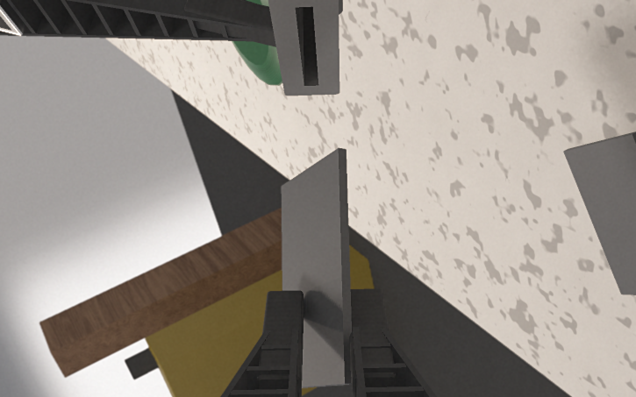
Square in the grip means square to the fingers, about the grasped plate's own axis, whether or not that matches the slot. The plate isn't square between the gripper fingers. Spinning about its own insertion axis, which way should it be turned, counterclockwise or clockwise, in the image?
counterclockwise
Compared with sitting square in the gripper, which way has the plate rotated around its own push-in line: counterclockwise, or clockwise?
It has rotated clockwise, by 28 degrees.
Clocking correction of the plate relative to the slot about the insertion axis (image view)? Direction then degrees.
CCW 29 deg
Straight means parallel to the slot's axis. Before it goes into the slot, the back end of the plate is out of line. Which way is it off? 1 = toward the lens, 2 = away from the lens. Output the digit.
2
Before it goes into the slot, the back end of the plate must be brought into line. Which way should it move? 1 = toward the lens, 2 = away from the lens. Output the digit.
1
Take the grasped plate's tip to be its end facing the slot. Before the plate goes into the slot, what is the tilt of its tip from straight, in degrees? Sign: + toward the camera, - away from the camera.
+2°
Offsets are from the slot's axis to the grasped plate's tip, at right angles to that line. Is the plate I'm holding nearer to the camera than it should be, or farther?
It's farther than it should be.
